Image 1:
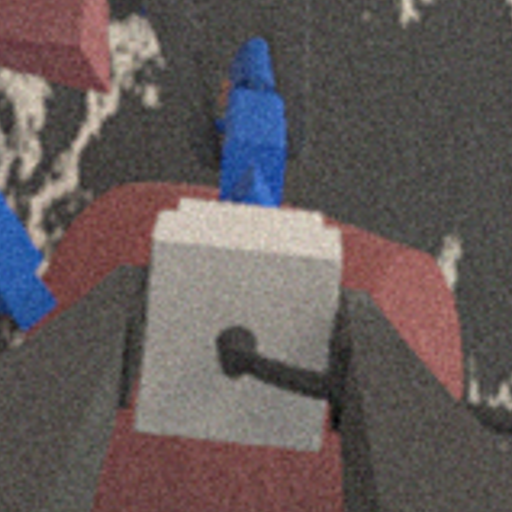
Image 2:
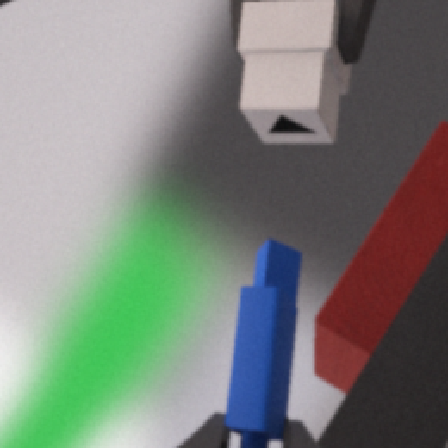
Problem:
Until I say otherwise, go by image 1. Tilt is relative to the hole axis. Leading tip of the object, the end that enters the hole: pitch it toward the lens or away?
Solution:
Toward the lens
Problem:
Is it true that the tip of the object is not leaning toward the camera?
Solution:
Yes
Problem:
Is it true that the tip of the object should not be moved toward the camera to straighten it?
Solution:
No
